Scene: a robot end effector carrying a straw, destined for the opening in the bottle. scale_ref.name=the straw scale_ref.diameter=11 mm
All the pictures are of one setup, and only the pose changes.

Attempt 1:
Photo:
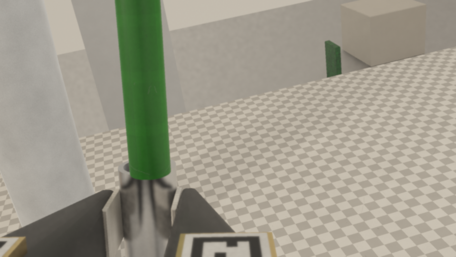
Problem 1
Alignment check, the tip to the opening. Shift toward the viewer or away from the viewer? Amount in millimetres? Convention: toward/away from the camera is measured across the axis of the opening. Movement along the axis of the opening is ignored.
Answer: 11 mm away
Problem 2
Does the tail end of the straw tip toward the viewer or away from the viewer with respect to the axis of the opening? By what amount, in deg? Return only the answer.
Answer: 2 deg toward
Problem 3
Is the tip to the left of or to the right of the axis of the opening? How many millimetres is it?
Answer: 1 mm right
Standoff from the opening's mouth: 2 mm

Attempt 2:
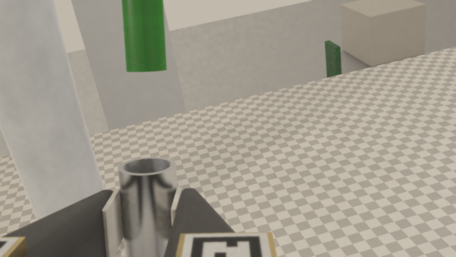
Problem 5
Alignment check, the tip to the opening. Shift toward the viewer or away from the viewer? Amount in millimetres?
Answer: 1 mm away
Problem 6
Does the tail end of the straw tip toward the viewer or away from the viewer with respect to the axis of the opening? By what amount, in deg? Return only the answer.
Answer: 3 deg away
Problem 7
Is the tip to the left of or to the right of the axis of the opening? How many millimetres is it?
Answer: 2 mm right
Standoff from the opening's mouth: 28 mm

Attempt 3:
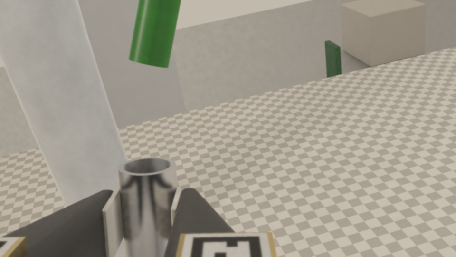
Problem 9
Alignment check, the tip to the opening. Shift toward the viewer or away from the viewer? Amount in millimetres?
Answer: 0 mm
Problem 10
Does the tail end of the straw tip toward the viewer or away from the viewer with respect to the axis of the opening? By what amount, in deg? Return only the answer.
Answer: 2 deg away
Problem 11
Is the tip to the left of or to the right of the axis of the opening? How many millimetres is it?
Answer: 2 mm right
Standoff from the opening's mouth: 29 mm
